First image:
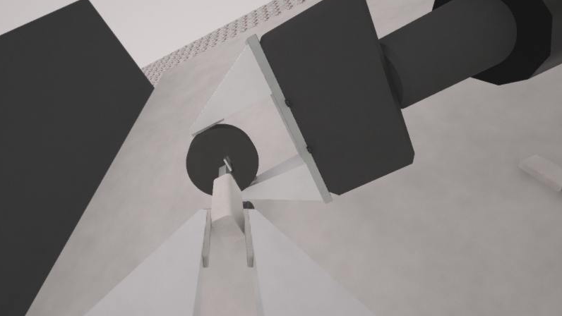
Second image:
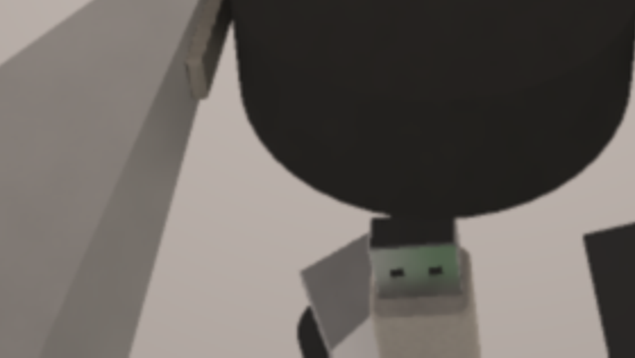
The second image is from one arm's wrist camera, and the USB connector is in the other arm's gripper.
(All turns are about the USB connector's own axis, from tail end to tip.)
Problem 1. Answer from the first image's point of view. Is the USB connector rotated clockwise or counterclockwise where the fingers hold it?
counterclockwise
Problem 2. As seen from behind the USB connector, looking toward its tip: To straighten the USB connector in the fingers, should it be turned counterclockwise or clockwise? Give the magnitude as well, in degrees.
28 degrees clockwise
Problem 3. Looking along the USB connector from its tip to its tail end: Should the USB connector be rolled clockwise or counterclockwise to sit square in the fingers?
counterclockwise
